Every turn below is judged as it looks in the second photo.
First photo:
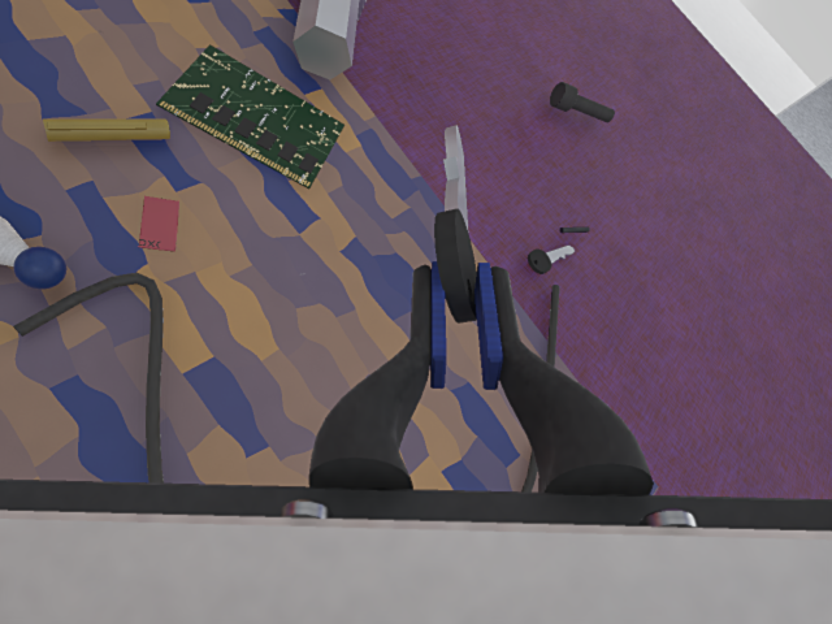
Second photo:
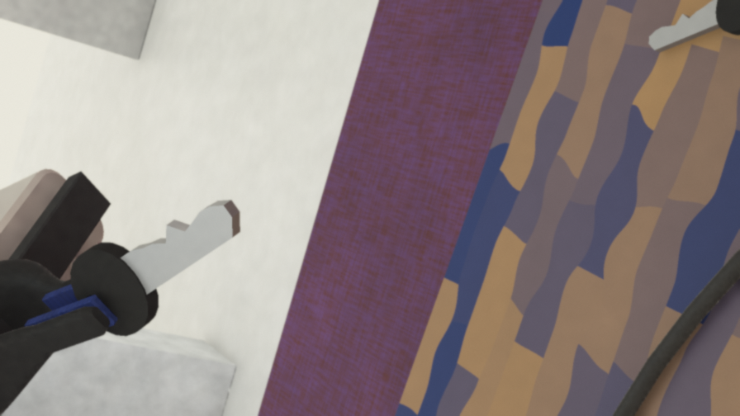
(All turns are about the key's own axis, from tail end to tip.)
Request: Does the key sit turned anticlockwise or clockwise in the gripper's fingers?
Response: clockwise
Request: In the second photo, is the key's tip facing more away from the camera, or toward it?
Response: toward
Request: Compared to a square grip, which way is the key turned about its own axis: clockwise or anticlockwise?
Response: clockwise
